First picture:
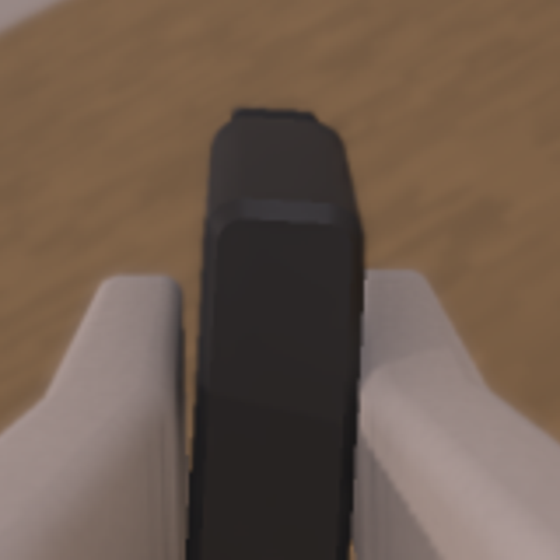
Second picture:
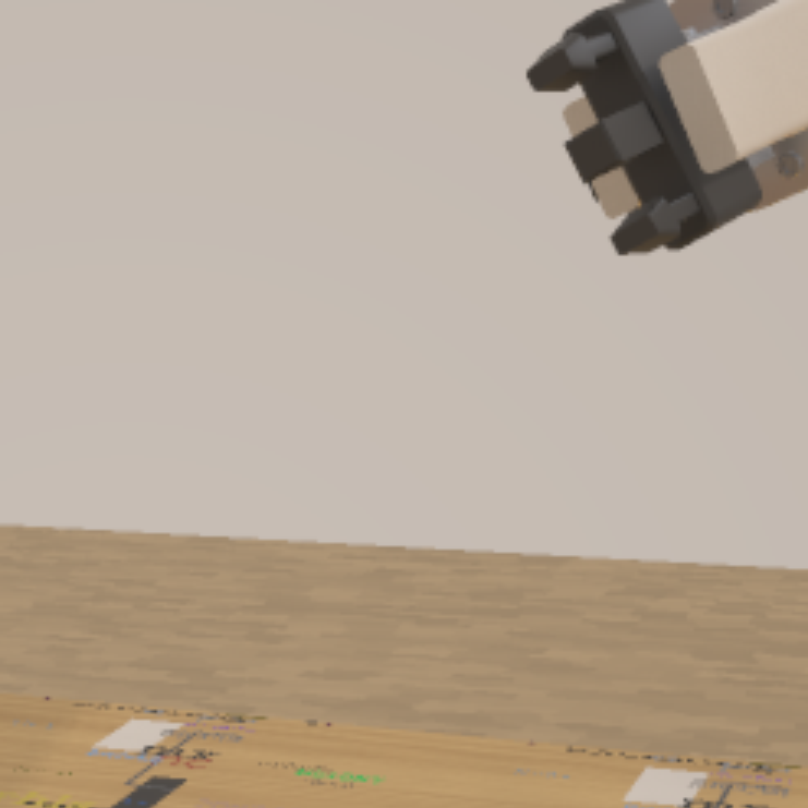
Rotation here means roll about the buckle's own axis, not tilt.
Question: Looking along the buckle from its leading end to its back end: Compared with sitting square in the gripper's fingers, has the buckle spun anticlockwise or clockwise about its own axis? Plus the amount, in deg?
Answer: 5 deg anticlockwise

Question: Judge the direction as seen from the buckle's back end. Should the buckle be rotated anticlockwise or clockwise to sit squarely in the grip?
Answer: anticlockwise

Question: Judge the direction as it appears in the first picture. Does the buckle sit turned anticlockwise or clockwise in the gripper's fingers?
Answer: clockwise

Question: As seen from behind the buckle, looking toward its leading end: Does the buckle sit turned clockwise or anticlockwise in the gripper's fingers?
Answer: clockwise
